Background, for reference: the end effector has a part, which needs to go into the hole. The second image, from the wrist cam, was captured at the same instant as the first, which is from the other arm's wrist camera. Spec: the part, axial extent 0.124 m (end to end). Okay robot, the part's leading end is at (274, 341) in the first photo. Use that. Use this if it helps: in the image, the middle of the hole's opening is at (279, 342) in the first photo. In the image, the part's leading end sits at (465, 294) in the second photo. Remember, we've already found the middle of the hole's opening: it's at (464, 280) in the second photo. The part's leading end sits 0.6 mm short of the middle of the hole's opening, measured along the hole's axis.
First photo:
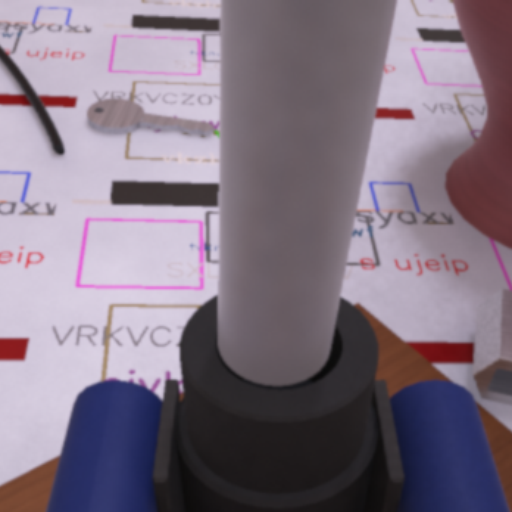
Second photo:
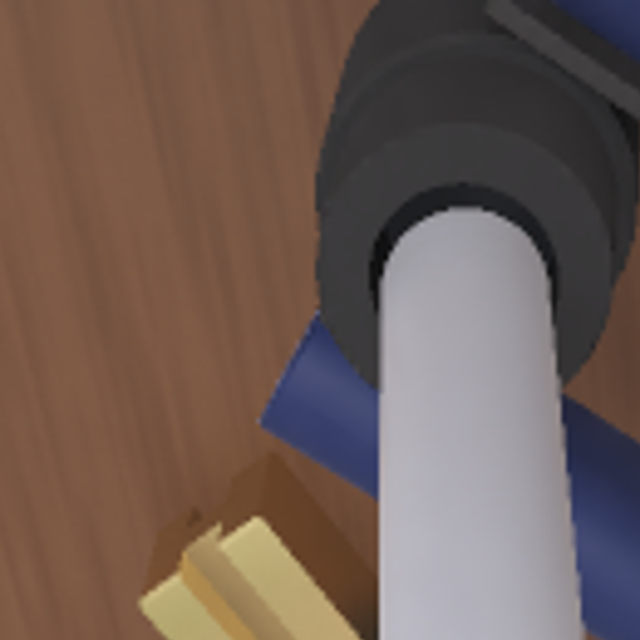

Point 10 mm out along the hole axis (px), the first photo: (281, 269)
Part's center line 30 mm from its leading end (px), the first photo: (300, 77)
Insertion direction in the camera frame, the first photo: [0.00, 0.66, 0.75]
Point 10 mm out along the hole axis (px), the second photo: (454, 341)
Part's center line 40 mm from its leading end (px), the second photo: (477, 570)
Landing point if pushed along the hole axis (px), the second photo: (465, 290)
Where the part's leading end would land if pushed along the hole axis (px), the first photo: (274, 345)
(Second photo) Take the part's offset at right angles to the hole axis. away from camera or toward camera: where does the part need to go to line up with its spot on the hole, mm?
toward camera, 0.7 mm
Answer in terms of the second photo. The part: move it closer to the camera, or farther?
Closer
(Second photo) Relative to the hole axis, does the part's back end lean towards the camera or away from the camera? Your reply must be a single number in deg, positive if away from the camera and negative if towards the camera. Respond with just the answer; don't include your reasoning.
-1
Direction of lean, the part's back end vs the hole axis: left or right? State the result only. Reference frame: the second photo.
Right
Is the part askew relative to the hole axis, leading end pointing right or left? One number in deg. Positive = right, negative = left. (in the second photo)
-5
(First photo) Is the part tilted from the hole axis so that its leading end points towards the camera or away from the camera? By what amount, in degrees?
Away, 4 degrees
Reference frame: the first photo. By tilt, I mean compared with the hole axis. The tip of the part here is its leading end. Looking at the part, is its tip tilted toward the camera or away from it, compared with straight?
away
